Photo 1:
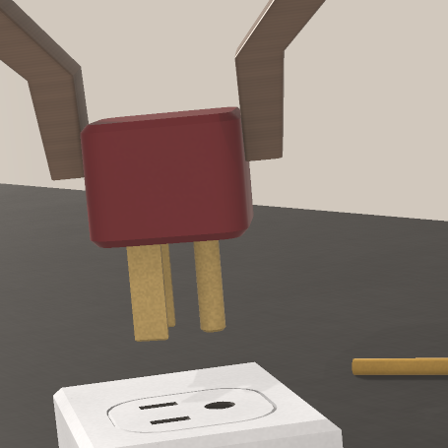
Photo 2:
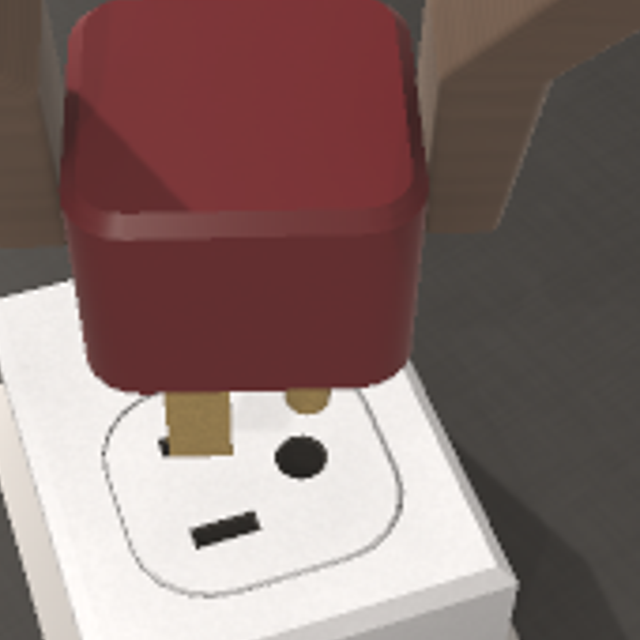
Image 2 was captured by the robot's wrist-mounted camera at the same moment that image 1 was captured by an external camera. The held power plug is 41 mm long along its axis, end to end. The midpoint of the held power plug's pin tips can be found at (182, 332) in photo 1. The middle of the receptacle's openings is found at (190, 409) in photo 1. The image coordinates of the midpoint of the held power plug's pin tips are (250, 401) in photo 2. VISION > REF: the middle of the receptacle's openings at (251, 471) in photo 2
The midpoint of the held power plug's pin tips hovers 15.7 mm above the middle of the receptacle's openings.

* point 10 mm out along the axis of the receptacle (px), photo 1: (184, 359)
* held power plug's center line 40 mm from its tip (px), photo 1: (164, 123)
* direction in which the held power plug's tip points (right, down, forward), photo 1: [0.10, 0.99, 0.13]
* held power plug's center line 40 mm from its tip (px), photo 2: (242, 110)
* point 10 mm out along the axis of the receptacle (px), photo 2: (249, 419)
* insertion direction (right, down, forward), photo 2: [0.00, 0.56, 0.83]
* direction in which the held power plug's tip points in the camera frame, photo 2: [-0.01, 0.57, 0.82]
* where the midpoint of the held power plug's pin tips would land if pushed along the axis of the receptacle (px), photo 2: (255, 484)
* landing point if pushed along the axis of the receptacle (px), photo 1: (190, 411)
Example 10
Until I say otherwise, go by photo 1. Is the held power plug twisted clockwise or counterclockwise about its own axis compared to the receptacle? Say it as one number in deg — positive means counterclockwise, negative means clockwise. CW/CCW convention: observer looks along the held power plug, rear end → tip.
-17
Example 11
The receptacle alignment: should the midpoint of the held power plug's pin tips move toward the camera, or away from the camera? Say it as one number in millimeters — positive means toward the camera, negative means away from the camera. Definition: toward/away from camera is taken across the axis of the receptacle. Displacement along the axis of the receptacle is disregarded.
-1.8
